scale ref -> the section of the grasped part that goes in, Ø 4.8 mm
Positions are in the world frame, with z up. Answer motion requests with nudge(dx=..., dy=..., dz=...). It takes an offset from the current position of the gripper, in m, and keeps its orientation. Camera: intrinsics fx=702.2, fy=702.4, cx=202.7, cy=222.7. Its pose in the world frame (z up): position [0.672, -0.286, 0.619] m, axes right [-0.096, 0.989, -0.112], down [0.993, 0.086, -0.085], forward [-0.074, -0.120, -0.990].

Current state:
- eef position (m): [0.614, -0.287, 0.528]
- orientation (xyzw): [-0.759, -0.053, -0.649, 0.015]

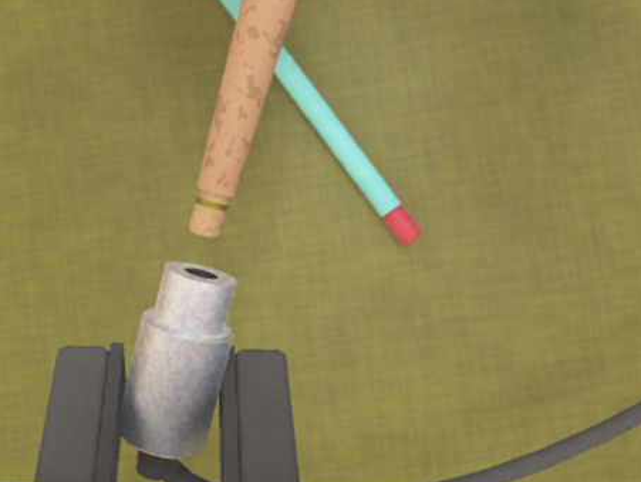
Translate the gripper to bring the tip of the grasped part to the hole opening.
nudge(dx=0.006, dy=0.000, dz=0.001)
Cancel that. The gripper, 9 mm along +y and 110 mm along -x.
nudge(dx=-0.110, dy=0.009, dz=0.000)
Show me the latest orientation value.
[-0.759, -0.053, -0.649, 0.015]
